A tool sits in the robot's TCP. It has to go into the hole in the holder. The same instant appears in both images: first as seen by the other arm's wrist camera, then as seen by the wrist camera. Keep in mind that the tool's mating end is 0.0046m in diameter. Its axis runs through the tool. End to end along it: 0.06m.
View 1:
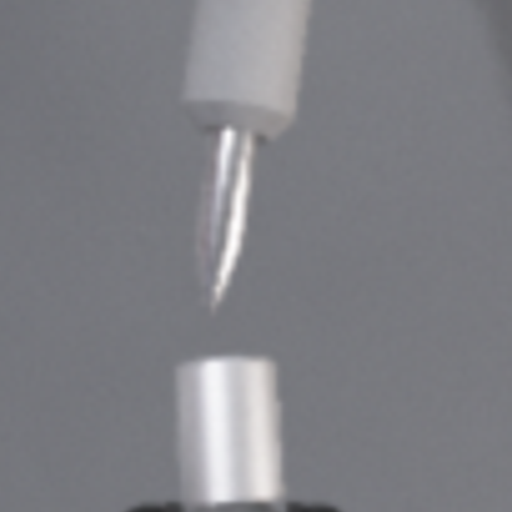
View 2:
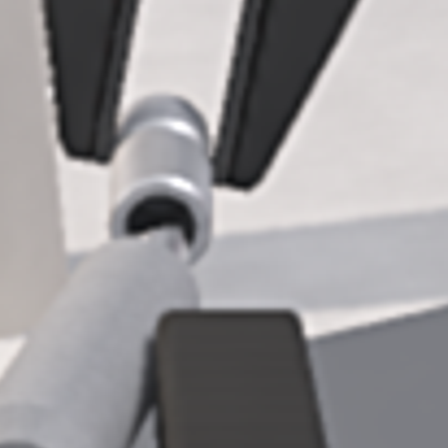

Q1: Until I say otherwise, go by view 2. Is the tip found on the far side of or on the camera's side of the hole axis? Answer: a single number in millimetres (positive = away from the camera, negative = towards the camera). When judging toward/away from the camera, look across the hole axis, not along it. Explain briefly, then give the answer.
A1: View 2: tip at (176, 231), hole at (160, 227)
View 1: tip at (208, 315), hole at (224, 362)
Let g be the gap along the axis, d the offset away from view 2's camera, and s the offset to the right in view 2
s ≈ 1.5 mm
In view 2 it looks 0.4 mm out along the axis: 0.39 g + 0.92 d - 0.01 s = 0.4
In view 1 it looks 4.5 mm out along the axis: 0.99 g - 0.1 d + 0.01 s = 4.5
Solving: g = 4.4 mm, d = -1.4 mm
Answer: -1.4
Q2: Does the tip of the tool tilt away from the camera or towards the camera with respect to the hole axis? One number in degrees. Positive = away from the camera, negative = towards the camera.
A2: 6
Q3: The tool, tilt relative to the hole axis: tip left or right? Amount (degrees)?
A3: 10° right
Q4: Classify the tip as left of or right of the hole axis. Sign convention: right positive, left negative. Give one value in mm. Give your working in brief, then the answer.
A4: Tip at (176, 231), hole at (160, 227)
Gap along the axis ≈ 4.4 mm
Pushed straight in, it lands at (176, 213)
Its miss has a component of 16.5 px right
Scale that way ≈ 11.14 px/mm
Offset = 16.5 / 11.14 = 1.5 mm
Answer: 1.5
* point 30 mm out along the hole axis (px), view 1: (207, 59)
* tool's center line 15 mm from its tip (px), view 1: (230, 159)
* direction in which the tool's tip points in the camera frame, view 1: [-0.13, 0.99, -0.07]
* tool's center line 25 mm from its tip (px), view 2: (121, 322)
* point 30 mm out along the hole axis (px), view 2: (159, 372)
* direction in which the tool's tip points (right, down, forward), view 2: [0.23, -0.35, 0.91]
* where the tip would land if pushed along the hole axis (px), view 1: (211, 361)
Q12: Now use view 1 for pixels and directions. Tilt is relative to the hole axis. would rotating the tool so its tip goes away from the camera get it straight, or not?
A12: no
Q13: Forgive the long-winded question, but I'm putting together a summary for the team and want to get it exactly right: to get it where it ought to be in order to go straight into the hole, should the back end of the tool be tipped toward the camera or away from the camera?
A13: Away
